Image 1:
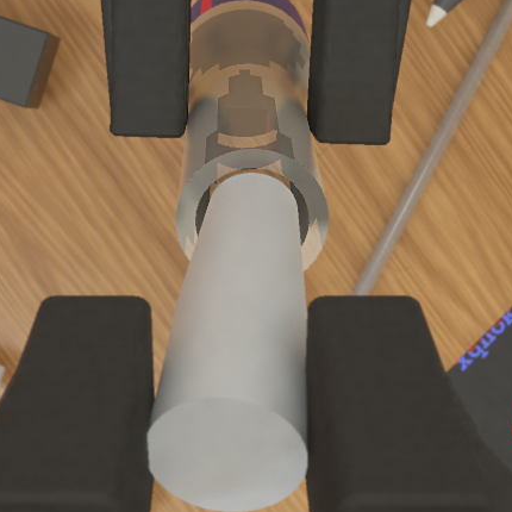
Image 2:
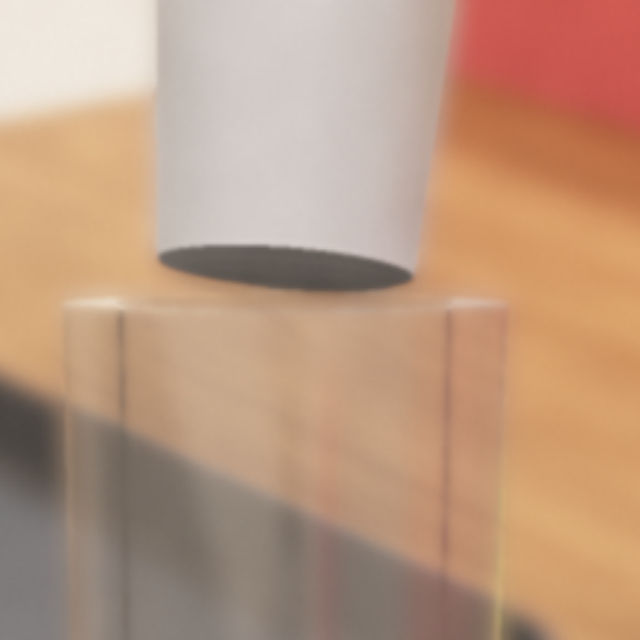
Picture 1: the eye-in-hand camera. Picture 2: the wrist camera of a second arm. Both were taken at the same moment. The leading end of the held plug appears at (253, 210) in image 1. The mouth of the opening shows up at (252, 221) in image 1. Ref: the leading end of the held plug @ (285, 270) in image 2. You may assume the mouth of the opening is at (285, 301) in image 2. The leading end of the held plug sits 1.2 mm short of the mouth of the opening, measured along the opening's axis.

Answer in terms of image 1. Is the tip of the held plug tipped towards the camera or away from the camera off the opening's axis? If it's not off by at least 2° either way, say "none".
Towards
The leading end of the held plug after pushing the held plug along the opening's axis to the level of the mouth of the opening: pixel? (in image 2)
(285, 303)
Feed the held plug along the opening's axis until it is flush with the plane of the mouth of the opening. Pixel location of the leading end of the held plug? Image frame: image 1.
(252, 206)
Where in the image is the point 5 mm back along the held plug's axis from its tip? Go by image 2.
(295, 138)
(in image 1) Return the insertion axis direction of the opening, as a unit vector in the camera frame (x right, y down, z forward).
[0.02, -0.40, 0.92]
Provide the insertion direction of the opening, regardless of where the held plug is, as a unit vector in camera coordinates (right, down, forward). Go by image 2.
[0.00, 0.97, 0.25]
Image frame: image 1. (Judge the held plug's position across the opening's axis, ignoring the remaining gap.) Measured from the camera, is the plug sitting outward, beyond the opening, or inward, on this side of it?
Inward
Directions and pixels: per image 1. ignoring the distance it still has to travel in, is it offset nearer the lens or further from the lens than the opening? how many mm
nearer the lens, 1.8 mm
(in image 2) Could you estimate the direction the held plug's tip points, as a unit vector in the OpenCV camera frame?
[-0.07, 1.00, 0.05]
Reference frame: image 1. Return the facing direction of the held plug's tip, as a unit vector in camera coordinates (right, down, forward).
[0.10, -0.57, 0.81]
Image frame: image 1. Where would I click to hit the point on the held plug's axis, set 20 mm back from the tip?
(240, 323)
